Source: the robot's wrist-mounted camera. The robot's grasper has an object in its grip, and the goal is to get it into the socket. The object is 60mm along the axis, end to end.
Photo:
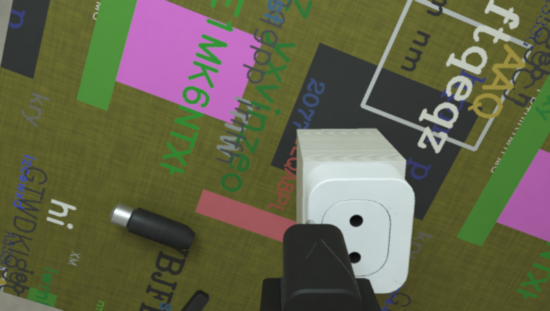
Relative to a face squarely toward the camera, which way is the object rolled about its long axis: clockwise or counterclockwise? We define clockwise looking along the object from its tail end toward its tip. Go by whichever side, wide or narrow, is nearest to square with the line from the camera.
clockwise
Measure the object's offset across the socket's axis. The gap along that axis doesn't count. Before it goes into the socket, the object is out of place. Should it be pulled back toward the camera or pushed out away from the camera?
Pushed out
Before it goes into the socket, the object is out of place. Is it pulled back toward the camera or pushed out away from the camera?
Pulled back
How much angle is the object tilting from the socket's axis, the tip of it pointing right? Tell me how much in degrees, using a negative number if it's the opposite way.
1
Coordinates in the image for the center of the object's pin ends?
[309, 242]
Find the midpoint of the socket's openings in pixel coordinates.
[355, 239]
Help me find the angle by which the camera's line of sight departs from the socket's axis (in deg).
30 degrees
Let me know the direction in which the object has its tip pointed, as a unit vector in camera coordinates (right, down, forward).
[0.01, -0.32, 0.95]
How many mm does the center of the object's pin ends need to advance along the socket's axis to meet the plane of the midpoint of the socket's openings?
5.2 mm
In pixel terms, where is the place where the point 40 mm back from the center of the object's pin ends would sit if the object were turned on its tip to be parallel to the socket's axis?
[318, 297]
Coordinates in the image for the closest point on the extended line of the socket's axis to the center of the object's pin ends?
[357, 245]
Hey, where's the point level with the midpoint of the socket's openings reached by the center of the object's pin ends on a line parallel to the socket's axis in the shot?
[308, 236]
